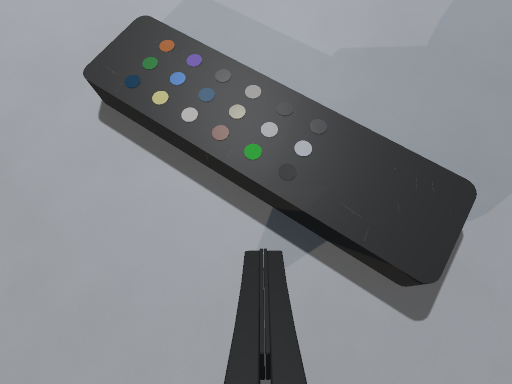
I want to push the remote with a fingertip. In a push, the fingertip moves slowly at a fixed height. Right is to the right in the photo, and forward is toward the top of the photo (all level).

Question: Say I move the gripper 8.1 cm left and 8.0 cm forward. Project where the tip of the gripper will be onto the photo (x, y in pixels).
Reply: (95, 95)

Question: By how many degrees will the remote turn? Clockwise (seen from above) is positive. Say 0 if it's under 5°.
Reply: 0
